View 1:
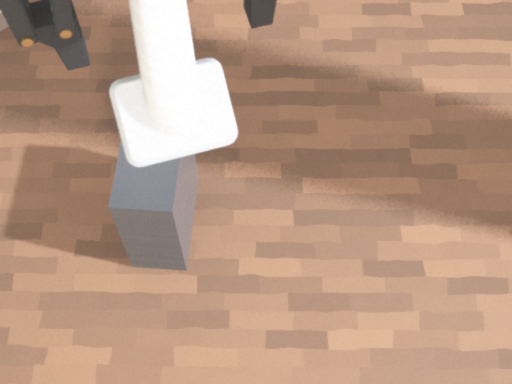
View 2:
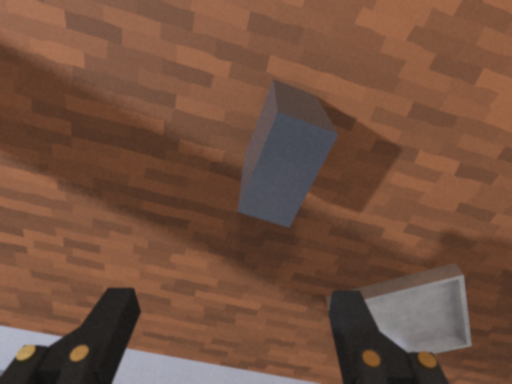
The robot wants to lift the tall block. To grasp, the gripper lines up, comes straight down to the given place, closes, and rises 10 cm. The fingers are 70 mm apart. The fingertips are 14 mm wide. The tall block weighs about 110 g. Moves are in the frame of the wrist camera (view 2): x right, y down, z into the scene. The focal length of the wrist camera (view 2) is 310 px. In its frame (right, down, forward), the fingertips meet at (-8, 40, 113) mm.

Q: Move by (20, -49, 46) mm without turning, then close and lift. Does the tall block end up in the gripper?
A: Yes.

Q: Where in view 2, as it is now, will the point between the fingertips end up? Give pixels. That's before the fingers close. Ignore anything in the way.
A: (278, 174)

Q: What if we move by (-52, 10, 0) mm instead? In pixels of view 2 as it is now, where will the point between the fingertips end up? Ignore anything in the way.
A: (89, 329)

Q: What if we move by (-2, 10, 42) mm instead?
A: (234, 292)

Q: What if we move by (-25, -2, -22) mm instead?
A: (142, 322)

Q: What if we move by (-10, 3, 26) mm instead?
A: (216, 288)

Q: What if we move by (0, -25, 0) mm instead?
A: (233, 232)

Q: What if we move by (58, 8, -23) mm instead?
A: (429, 357)

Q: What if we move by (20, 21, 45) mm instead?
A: (278, 312)

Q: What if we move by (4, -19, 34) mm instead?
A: (247, 236)
